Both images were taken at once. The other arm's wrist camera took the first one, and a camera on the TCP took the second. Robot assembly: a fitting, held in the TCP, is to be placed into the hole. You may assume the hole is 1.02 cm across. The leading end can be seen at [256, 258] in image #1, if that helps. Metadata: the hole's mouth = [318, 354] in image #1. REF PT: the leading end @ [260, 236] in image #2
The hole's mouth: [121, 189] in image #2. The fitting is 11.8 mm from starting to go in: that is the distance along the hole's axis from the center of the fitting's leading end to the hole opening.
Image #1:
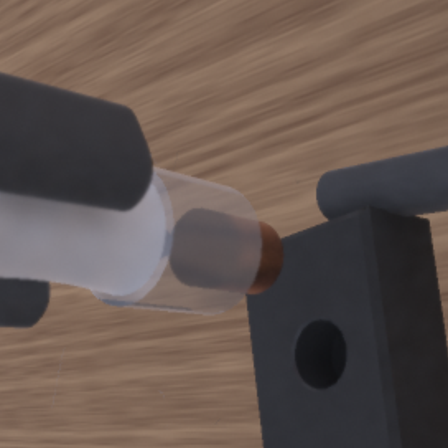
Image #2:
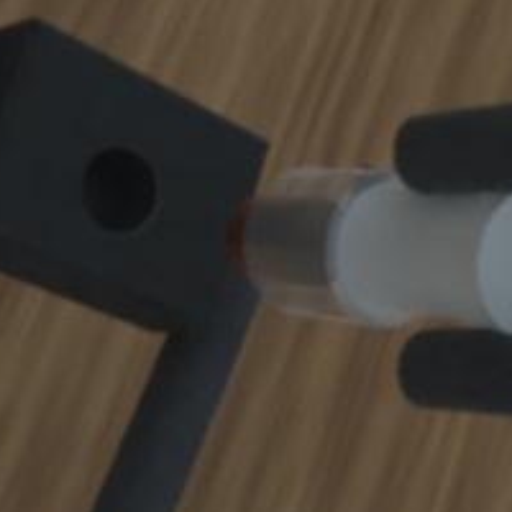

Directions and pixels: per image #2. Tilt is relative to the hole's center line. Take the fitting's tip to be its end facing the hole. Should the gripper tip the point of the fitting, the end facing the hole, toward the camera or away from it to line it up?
Toward the camera
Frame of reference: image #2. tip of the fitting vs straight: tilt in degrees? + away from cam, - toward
+2°
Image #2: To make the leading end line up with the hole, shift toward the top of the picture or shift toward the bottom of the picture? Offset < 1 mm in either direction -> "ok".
up
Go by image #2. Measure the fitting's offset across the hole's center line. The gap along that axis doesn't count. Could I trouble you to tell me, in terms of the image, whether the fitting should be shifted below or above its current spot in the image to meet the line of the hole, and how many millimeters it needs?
Above, 7 mm
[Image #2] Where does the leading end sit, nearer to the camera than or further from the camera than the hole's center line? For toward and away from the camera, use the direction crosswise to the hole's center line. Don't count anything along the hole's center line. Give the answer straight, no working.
further
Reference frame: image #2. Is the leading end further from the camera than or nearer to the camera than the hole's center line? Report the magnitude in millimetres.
further, 11 mm
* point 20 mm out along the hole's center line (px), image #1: [215, 352]
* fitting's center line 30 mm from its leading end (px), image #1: [78, 226]
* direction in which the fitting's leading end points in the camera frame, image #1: [0.60, 0.04, 0.80]
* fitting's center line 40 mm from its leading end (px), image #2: [496, 260]
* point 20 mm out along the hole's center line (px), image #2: [218, 180]
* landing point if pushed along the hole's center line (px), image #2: [204, 239]
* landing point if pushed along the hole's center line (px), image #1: [314, 265]
